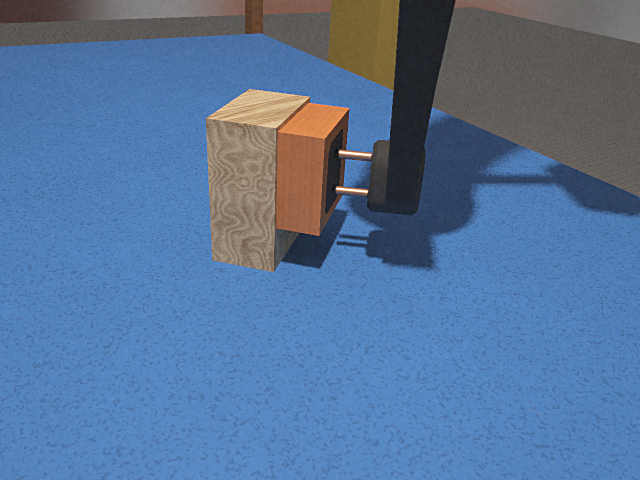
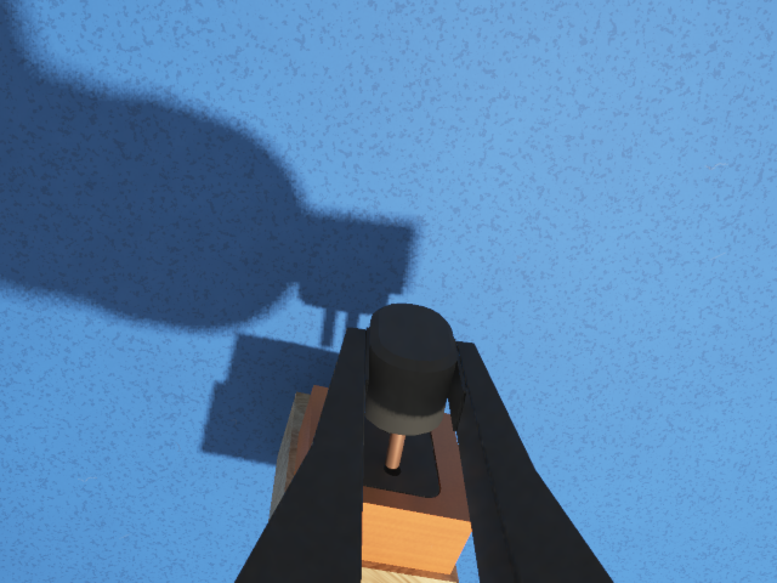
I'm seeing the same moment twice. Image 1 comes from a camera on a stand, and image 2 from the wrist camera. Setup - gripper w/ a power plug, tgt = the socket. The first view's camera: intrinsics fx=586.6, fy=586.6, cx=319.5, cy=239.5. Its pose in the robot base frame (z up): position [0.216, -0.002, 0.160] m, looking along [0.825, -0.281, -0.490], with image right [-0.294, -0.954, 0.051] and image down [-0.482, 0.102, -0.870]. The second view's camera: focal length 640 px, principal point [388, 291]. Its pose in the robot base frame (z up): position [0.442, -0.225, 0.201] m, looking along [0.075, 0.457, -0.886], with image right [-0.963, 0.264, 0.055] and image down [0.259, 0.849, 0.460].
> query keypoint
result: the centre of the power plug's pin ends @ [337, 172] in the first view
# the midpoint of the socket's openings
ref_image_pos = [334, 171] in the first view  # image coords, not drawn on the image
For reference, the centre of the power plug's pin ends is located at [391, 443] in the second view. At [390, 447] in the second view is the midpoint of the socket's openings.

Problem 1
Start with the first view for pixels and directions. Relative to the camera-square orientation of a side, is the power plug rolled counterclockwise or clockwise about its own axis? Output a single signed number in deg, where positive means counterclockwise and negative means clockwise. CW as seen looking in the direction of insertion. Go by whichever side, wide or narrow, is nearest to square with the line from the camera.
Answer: 20.5
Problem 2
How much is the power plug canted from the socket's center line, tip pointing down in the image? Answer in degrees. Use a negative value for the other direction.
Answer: 3.0
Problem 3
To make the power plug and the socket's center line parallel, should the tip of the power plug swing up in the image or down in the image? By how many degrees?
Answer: up, 3.0°
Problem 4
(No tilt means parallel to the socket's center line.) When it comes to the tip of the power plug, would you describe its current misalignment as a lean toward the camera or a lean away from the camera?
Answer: Toward
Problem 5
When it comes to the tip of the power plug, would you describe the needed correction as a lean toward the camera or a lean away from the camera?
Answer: Away
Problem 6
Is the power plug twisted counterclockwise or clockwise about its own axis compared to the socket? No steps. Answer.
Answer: clockwise
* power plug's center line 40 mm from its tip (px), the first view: [418, 180]
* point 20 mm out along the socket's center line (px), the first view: [374, 177]
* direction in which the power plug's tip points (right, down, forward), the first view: [-0.99, -0.11, 0.08]
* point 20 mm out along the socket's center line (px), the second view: [410, 396]
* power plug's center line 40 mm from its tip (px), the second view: [413, 333]
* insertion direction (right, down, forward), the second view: [-0.29, 0.86, 0.43]
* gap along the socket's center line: 1 mm
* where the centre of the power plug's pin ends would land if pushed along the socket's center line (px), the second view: [389, 446]
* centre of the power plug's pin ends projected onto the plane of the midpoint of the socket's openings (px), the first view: [334, 171]
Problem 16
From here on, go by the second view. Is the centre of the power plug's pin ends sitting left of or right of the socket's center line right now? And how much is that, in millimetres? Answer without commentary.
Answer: 0 mm
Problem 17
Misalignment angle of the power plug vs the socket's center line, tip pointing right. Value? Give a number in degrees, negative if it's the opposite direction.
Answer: 7.7
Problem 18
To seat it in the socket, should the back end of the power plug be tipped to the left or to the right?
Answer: right
